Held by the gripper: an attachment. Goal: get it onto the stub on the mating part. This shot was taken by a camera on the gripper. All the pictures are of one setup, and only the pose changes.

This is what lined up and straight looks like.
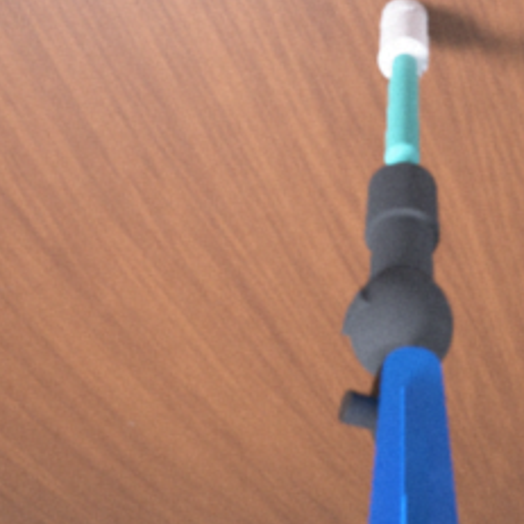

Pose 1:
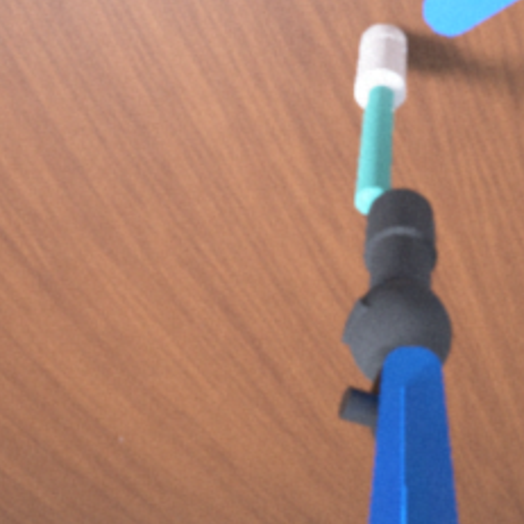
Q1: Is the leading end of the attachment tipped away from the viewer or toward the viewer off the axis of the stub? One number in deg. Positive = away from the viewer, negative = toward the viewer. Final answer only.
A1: 7.6

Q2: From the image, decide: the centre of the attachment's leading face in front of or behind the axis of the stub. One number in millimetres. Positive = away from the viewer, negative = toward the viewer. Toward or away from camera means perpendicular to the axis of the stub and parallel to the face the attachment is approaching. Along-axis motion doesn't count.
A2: 2

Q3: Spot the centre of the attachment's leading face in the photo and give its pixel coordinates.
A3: x=400, y=216

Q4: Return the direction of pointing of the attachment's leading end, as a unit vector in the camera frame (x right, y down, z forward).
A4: [-0.01, -0.49, 0.87]

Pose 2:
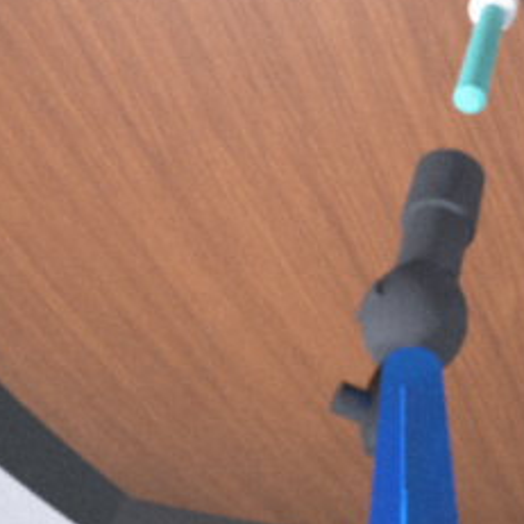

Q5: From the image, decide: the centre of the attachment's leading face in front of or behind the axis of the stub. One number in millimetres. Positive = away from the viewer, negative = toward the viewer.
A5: 0

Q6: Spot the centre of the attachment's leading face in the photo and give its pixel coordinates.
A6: x=450, y=175

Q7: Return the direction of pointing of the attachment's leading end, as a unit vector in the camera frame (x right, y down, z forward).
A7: [0.20, -0.65, 0.74]

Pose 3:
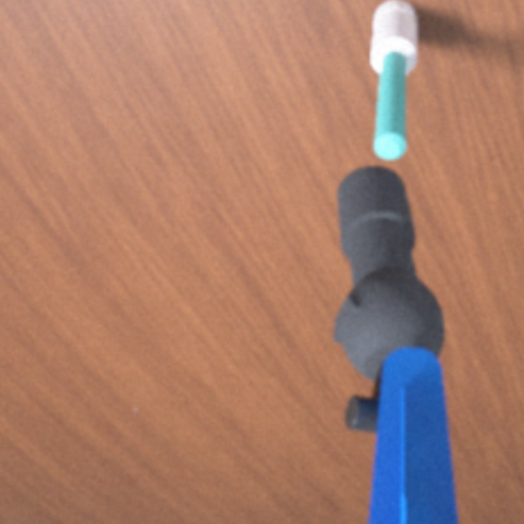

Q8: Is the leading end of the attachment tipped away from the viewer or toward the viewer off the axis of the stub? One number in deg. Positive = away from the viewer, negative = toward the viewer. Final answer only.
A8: 1.3

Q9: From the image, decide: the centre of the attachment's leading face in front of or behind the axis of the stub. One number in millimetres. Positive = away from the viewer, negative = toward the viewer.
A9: -6

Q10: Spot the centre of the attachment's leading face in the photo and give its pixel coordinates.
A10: x=371, y=193

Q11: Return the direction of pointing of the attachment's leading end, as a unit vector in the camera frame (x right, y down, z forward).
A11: [-0.13, -0.59, 0.80]

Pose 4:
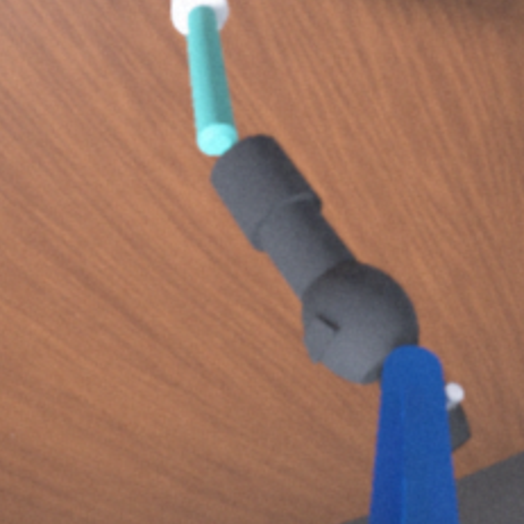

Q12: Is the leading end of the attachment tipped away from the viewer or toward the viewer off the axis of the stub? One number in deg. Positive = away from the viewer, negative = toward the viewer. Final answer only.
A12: -9.6

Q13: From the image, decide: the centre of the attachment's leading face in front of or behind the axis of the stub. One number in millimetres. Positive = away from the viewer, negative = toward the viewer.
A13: 1

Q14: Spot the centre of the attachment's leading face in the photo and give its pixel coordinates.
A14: x=244, y=163

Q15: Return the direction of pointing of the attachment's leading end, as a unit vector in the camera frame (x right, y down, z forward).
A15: [-0.59, -0.69, 0.42]
